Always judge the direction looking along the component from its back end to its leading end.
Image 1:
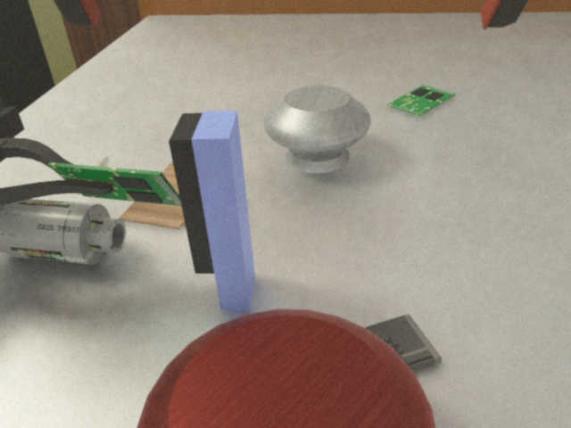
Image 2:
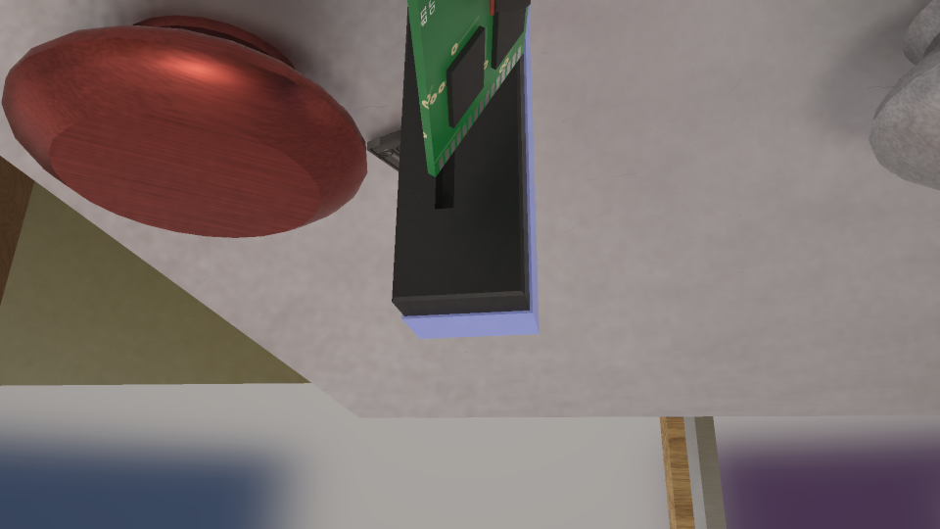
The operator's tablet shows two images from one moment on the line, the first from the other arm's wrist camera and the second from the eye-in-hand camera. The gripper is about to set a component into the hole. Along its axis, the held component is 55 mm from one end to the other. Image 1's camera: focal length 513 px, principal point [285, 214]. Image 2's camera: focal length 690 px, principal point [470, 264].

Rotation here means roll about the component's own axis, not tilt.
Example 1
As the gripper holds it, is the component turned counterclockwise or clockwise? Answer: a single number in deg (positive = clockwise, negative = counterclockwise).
31

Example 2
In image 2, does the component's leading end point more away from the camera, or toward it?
Away
